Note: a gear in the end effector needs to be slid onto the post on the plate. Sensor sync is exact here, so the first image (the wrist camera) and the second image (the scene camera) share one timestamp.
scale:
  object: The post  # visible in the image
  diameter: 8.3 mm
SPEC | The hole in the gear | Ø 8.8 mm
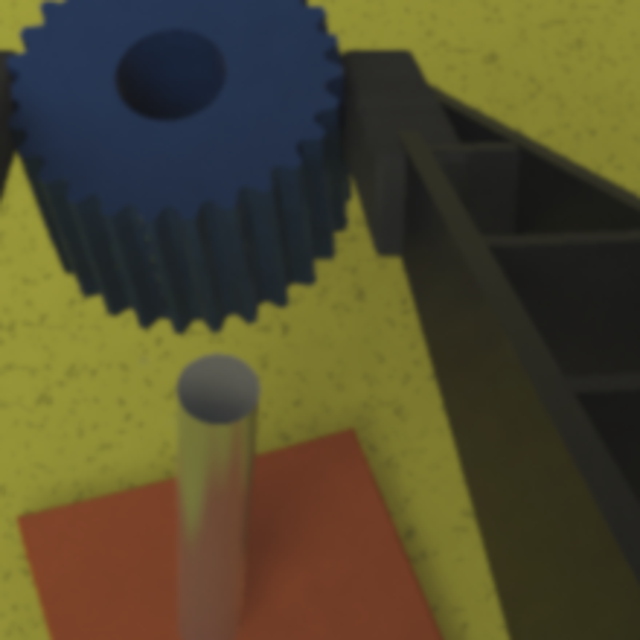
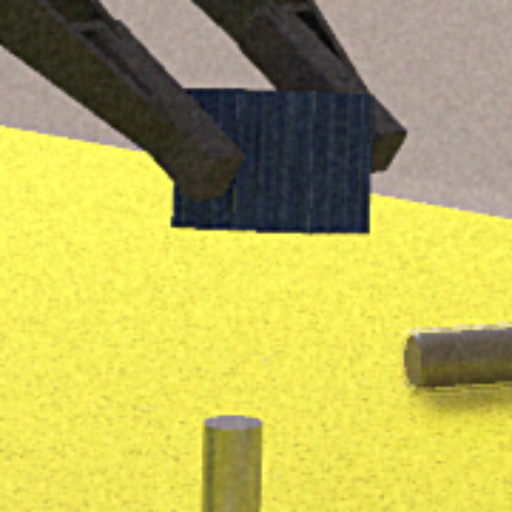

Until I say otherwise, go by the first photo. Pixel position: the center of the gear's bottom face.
[198, 198]

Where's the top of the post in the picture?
[218, 389]

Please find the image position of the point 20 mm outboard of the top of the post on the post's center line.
[222, 279]

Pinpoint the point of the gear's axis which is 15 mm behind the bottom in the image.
[176, 102]

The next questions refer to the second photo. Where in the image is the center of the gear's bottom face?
[270, 230]

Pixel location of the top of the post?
[233, 422]

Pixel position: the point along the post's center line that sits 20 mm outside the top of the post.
[237, 279]

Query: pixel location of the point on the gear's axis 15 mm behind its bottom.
[275, 120]

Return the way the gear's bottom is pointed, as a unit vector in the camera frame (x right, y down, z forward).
[-0.04, 1.00, -0.06]

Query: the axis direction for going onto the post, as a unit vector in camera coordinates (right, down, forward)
[-0.04, 1.00, 0.09]

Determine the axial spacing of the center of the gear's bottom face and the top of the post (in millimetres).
27.0 mm

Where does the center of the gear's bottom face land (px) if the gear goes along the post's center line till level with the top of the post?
[264, 424]

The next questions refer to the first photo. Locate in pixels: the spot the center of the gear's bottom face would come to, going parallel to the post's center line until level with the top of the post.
[195, 356]

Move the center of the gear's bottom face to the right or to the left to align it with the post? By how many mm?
Right, 2.3 mm

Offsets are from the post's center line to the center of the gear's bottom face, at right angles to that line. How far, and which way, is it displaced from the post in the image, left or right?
2.3 mm left

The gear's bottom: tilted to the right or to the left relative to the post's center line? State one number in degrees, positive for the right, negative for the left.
7

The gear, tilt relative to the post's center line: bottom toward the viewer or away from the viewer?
Away

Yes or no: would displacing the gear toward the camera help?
Yes

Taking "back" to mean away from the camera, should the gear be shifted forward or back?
forward

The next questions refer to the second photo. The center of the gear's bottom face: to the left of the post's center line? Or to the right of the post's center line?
Right

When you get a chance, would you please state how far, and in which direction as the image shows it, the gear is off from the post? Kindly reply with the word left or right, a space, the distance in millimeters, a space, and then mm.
right 4.3 mm
